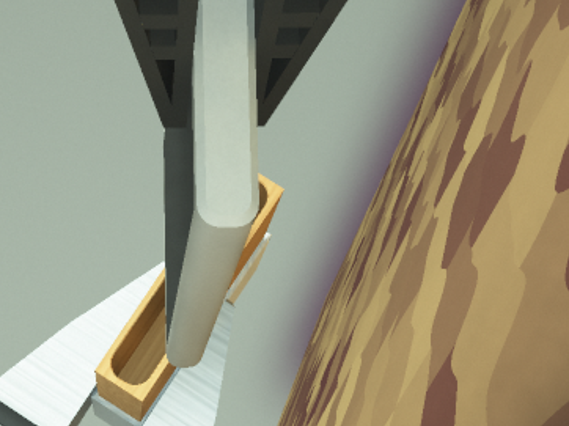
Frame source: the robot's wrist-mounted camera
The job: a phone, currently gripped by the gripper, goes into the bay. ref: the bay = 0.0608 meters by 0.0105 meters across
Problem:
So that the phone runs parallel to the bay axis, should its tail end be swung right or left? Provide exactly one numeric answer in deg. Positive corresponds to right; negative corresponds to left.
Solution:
-0.1

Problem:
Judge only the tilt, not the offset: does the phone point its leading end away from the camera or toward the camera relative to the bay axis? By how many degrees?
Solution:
Away, 0.1°

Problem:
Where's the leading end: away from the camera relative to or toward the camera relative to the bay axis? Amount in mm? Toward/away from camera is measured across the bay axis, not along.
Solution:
Away, 5.8 mm

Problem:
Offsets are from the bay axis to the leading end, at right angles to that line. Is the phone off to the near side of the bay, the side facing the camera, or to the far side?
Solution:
far

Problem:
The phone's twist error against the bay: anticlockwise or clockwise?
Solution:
The twist error is anticlockwise.

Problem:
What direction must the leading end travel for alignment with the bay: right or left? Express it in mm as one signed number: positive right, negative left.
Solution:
3.3

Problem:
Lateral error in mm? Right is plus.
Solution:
-3.3 mm

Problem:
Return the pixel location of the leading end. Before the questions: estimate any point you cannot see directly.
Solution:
(182, 249)

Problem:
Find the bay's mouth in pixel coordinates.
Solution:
(190, 278)

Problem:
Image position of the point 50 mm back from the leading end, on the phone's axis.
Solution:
(198, 164)

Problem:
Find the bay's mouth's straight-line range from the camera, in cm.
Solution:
24.0 cm

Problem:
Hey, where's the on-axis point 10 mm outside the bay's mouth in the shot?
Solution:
(193, 266)

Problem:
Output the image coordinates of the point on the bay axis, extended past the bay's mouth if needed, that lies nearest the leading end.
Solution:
(191, 274)

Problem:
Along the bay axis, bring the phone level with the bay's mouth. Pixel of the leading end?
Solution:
(181, 253)

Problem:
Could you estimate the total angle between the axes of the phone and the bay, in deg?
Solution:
0.2°
